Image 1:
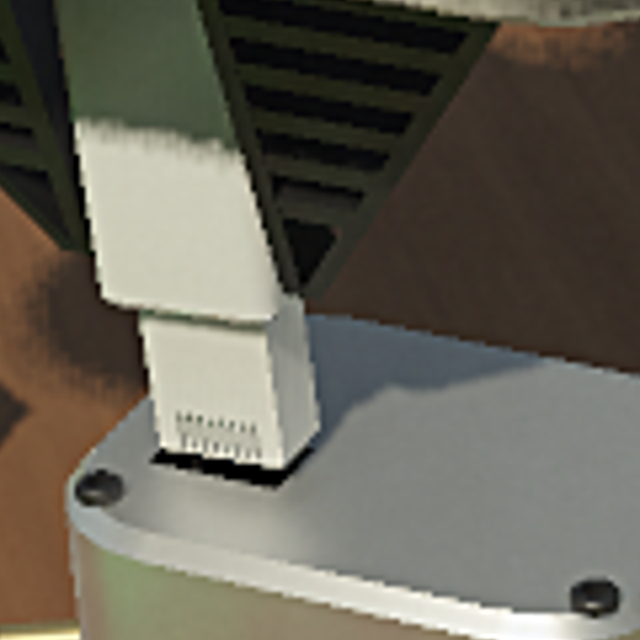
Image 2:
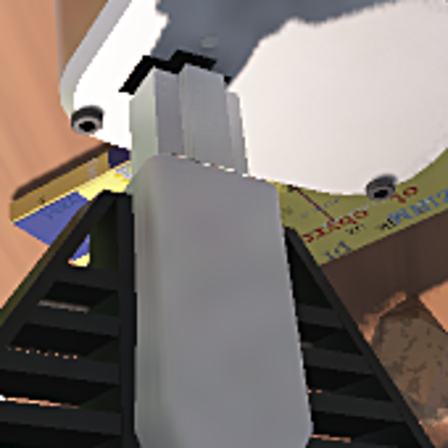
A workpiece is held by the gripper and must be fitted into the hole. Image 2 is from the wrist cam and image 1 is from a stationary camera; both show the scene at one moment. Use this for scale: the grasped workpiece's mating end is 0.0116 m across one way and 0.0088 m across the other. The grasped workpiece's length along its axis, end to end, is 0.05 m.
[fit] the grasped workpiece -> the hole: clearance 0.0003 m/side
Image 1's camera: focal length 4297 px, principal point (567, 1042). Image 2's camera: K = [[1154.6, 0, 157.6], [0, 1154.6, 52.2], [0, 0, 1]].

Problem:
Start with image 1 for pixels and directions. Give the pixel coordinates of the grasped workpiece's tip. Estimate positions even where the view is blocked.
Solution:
(240, 441)

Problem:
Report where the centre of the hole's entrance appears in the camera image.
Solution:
(232, 455)

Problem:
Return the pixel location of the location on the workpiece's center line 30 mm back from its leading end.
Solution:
(192, 111)

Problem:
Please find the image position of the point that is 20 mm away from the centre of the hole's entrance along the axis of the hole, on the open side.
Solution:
(213, 242)

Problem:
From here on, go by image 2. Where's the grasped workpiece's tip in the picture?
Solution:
(183, 96)

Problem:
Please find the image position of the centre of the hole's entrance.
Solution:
(175, 84)

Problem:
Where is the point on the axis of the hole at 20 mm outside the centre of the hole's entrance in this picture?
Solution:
(195, 222)

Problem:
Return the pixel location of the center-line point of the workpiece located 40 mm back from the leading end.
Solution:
(210, 405)

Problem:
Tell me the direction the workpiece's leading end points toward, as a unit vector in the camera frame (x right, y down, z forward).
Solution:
[-0.05, -0.72, 0.69]

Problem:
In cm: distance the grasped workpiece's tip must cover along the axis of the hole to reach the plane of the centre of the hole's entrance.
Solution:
0.16 cm

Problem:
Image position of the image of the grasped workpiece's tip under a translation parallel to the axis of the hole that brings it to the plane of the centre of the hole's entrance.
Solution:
(181, 86)

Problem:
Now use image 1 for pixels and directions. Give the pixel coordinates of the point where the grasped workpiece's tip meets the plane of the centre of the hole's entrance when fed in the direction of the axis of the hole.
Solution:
(242, 457)

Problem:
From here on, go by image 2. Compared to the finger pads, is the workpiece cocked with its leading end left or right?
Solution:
right

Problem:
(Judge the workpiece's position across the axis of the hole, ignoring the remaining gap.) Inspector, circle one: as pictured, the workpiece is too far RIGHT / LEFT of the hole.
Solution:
Right

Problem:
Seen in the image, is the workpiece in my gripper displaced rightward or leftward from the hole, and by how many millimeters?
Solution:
Rightward, 0.8 mm

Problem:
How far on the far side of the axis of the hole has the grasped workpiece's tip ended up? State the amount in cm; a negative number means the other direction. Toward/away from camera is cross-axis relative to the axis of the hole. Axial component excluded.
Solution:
0.05

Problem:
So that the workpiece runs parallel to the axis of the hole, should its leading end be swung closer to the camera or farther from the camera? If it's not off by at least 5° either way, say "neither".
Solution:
neither

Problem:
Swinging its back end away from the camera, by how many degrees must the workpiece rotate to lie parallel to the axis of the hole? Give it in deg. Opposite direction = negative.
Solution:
2.0

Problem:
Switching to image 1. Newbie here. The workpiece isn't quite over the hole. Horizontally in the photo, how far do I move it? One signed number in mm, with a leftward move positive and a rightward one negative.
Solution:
+0.8 mm

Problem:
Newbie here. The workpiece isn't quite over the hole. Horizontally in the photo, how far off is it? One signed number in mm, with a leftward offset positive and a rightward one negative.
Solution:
-0.8 mm

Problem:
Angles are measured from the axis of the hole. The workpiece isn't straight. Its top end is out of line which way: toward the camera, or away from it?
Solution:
away

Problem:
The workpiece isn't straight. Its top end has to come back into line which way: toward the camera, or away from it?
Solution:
toward
